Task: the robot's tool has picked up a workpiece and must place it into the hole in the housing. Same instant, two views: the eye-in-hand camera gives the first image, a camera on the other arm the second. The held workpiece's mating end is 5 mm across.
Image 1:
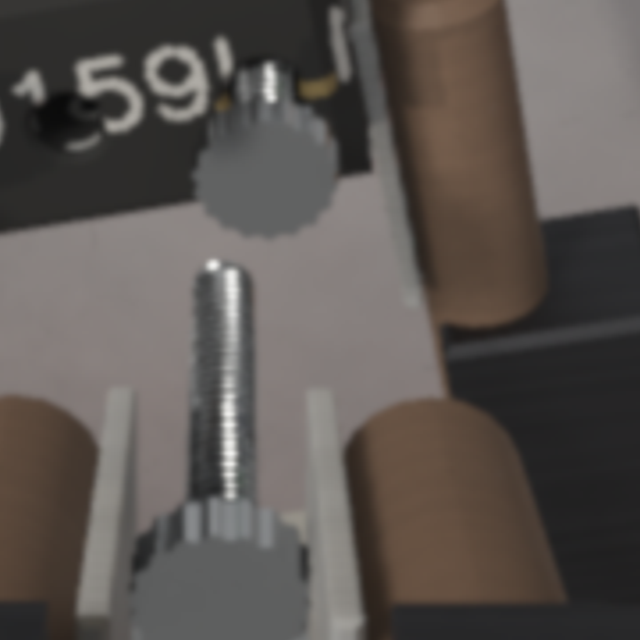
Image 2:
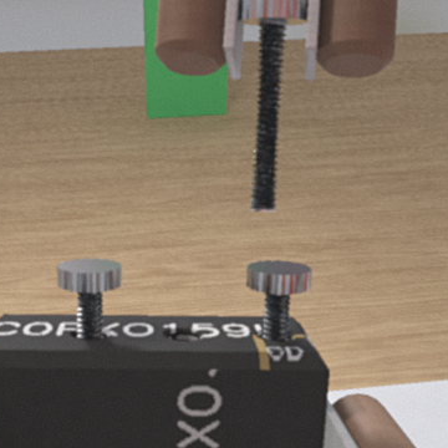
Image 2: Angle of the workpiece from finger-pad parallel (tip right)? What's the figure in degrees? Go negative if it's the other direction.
0
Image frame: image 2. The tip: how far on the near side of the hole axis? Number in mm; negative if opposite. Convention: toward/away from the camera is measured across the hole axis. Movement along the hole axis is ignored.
+0.2
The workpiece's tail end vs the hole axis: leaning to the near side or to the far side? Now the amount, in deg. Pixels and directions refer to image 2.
2° to the far side
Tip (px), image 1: [223, 284]
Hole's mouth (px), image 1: [68, 127]
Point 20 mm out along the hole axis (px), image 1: [52, 265]
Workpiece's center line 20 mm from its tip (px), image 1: [221, 450]
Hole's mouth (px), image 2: [183, 334]
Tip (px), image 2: [262, 210]
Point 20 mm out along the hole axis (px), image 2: [185, 229]
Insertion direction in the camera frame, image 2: [-0.01, 0.96, 0.27]
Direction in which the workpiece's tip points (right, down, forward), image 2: [-0.02, 0.97, 0.24]
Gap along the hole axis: 24.0 mm
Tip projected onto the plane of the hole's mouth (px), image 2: [256, 337]
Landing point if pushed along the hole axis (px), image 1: [224, 116]
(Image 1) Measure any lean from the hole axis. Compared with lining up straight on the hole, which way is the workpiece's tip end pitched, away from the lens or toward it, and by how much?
Away from the lens, 2°
